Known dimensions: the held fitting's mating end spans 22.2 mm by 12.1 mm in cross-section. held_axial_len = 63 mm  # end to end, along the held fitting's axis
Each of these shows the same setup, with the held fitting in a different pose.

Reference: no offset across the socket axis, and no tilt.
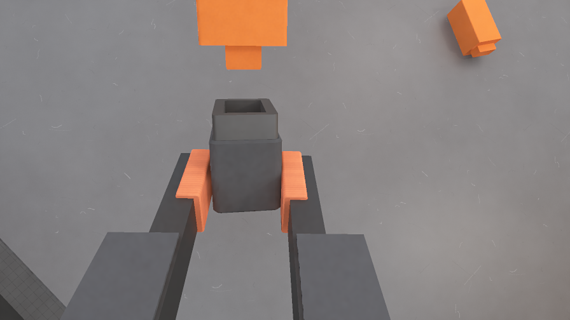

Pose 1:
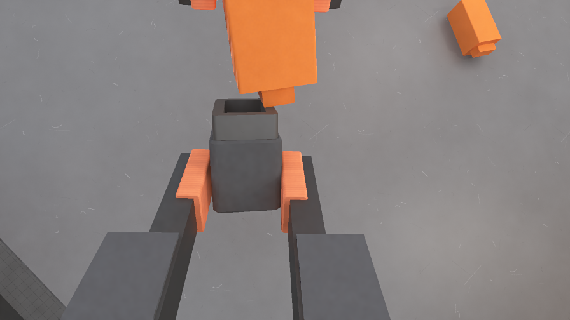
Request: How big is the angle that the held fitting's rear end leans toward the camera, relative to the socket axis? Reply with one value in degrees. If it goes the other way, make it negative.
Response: 9
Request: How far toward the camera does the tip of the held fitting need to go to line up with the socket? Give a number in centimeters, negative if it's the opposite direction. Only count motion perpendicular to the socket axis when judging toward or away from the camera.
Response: 0.67
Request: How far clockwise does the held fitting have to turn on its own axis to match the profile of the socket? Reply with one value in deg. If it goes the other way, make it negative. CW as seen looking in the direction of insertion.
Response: 3
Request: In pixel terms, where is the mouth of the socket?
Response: (243, 105)

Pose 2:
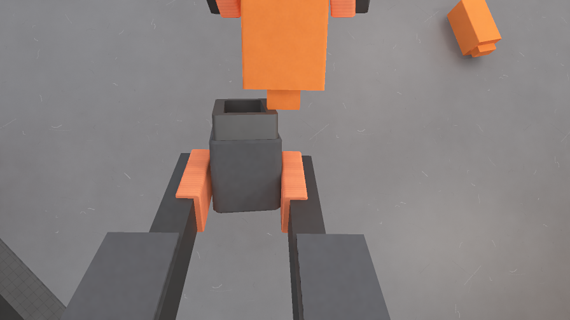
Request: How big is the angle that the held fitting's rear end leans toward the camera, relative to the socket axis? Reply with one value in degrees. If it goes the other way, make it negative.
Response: 0
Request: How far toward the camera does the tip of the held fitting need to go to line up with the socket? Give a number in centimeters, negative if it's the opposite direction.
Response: 0.25
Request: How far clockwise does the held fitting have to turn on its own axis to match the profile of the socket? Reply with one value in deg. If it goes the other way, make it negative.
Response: -10
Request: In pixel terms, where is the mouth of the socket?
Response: (243, 105)

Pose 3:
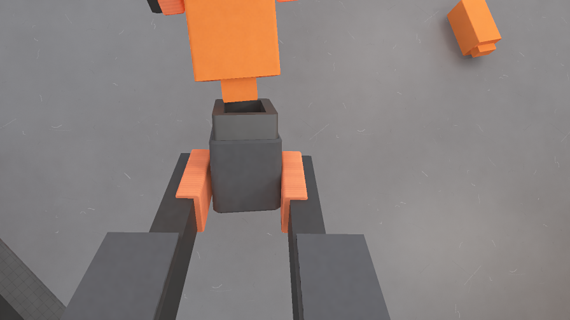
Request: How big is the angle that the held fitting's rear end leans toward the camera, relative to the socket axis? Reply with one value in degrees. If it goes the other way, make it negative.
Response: -7
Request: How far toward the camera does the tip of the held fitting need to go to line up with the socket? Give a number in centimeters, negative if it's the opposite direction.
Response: -0.21
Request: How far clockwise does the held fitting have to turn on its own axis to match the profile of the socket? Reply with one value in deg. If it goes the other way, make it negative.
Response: -1
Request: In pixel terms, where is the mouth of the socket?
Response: (243, 105)

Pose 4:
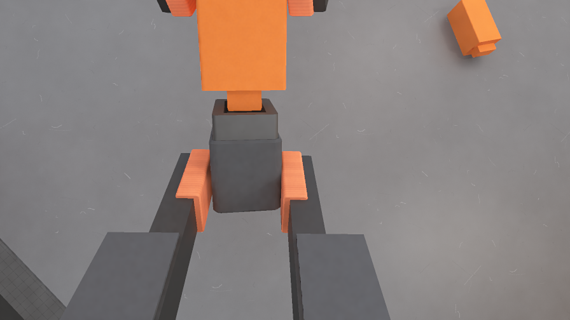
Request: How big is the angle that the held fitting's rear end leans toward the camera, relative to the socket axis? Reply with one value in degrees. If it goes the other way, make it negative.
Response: 0
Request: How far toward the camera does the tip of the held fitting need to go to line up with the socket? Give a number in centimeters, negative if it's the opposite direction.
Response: 0.04
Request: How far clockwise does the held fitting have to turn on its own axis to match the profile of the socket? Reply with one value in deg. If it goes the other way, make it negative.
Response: 0
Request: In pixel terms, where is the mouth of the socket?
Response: (243, 105)

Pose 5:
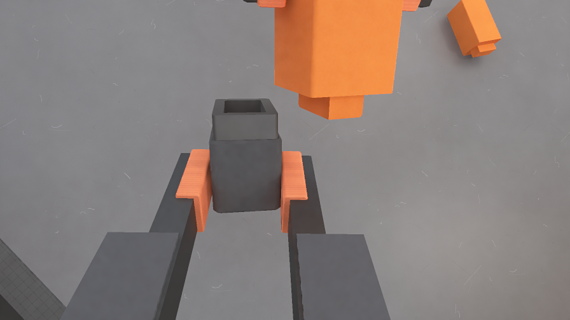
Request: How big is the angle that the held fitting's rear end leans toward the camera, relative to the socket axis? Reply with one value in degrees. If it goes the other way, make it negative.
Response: 0
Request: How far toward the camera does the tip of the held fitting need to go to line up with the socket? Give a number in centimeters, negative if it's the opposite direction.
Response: -1.67
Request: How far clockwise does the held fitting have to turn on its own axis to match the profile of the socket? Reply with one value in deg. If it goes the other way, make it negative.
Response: 14
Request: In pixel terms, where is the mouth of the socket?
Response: (243, 105)

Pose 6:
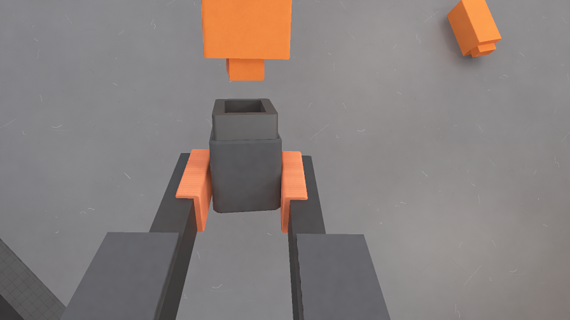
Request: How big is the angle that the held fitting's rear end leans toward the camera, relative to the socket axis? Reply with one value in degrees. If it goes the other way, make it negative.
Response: 2
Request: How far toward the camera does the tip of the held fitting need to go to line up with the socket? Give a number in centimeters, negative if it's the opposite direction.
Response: 0.10
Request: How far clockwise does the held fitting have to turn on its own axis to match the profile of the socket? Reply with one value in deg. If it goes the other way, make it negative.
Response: 3
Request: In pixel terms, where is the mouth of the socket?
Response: (243, 105)

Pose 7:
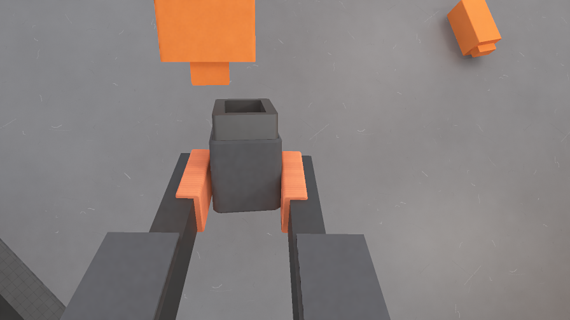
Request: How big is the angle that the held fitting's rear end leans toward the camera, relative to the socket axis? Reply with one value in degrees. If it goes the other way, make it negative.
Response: 3
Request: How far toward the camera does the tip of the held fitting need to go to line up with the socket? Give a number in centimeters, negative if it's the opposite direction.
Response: -0.66
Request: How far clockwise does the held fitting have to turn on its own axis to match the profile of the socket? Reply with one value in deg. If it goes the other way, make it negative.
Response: 1
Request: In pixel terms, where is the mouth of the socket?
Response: (243, 105)
